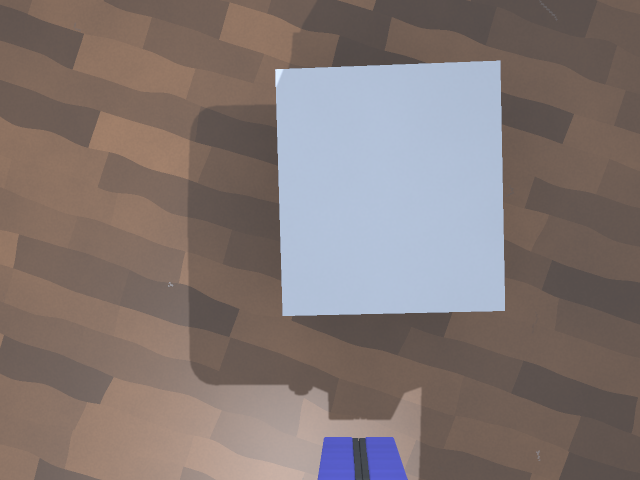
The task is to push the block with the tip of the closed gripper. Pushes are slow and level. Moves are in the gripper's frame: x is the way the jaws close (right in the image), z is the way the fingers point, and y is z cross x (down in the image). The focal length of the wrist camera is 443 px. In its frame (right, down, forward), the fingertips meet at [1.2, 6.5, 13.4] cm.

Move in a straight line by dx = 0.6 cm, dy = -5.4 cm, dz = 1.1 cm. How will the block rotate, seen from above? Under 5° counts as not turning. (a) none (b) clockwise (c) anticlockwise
a

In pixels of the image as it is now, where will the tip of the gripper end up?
[376, 273]

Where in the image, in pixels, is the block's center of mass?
[383, 194]

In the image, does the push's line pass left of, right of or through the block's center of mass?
Through it

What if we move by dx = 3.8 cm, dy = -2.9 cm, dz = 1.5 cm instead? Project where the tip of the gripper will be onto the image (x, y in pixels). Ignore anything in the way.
[476, 341]
